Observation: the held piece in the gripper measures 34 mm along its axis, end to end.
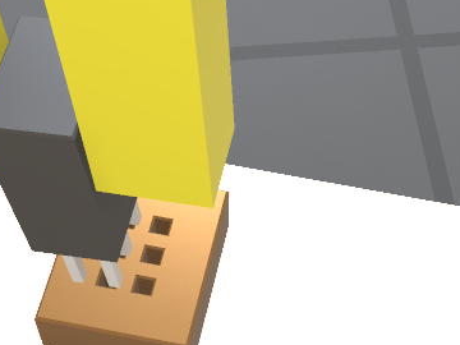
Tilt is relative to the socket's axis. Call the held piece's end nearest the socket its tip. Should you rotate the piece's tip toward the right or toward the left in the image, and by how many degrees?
Toward the left, 6°
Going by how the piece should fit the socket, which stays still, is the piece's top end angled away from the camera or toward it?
The top end is angled 2 degrees away from the camera.
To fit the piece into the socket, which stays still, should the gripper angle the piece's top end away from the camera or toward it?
Angle the top end 2 degrees toward the camera.
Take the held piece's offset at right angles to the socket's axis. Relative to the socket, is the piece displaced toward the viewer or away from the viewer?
Toward the viewer
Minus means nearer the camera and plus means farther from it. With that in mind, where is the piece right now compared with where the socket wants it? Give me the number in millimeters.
-2 mm
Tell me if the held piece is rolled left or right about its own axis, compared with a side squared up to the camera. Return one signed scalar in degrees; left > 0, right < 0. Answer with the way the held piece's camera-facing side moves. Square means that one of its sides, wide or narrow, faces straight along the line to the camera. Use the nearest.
32
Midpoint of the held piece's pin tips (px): (107, 248)
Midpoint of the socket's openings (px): (134, 251)
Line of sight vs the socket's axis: 33°
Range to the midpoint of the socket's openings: 14.7 cm
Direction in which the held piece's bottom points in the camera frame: [0.07, 0.46, 0.89]
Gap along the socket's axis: 4 mm
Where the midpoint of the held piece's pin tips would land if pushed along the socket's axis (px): (110, 265)
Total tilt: 6°
